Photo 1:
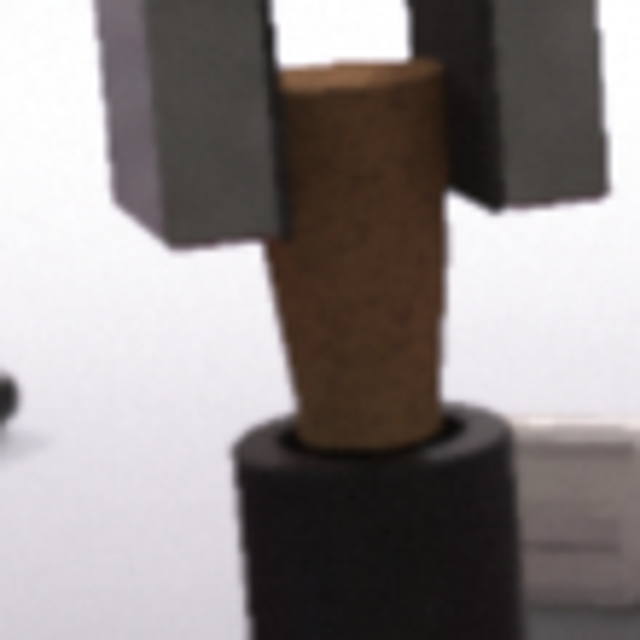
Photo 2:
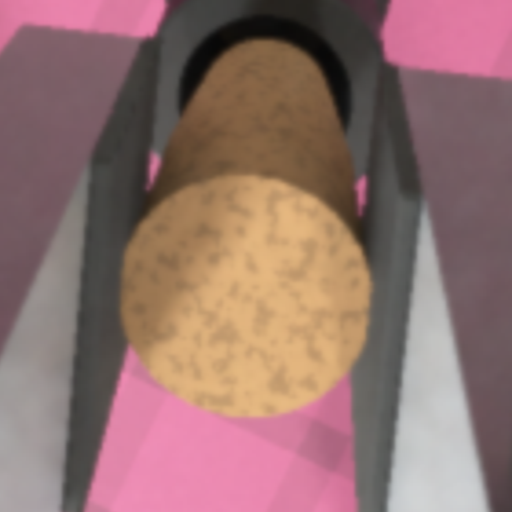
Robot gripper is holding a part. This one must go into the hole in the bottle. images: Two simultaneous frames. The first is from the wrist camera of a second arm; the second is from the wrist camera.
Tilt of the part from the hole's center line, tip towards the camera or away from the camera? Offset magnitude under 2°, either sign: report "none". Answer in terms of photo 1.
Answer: none
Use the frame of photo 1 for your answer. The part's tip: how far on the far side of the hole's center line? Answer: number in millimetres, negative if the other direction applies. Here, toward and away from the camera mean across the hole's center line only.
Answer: -0.1
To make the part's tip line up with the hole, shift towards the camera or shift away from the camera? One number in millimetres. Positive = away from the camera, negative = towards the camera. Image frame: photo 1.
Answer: 0.1
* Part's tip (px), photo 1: [370, 430]
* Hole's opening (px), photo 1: [371, 432]
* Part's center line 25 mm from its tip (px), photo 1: [343, 80]
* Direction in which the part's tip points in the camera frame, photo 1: [0.06, 0.96, 0.26]
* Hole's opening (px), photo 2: [264, 100]
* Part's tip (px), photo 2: [265, 101]
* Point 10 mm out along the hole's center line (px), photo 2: [258, 160]
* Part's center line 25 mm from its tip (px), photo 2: [245, 292]
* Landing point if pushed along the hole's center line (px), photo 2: [265, 100]
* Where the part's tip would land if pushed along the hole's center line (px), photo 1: [370, 433]
